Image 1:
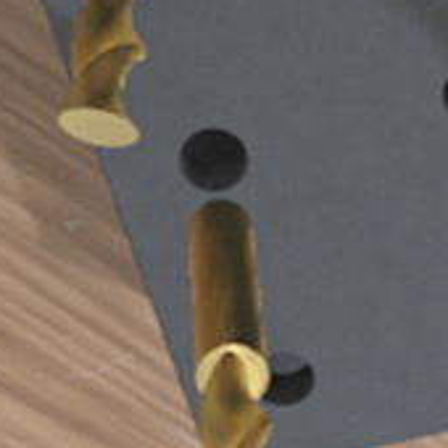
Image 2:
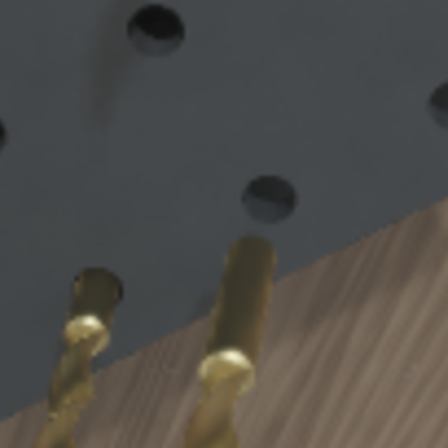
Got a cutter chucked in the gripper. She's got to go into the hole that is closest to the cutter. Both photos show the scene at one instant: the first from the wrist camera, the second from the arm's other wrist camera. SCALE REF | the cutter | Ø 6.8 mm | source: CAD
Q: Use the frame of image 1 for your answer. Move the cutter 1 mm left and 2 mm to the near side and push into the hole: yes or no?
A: No. That move goes the wrong way. Swing the cutter's back end 2 degrees left and 3 degrees to the far side, pivoting on its leading end. Shift the cutter 1 mm left and 2 mm to the far side. Then guide it straight in.
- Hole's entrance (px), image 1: (213, 160)
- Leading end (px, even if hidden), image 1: (220, 225)
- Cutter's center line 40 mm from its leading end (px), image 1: (235, 417)
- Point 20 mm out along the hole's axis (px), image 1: (211, 244)
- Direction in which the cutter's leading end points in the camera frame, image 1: [-0.08, -0.61, 0.79]
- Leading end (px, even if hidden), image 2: (252, 254)
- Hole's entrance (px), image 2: (269, 199)
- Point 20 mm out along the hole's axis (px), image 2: (265, 262)
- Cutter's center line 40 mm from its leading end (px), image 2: (220, 408)
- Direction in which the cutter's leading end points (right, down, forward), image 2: [0.10, -0.63, 0.77]
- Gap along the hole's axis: 19 mm
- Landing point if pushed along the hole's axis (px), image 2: (257, 196)
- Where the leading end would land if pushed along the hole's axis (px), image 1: (221, 147)
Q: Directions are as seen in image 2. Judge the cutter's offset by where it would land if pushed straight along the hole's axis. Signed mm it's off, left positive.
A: 2 mm
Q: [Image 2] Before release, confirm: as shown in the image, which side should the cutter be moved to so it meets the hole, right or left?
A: Right
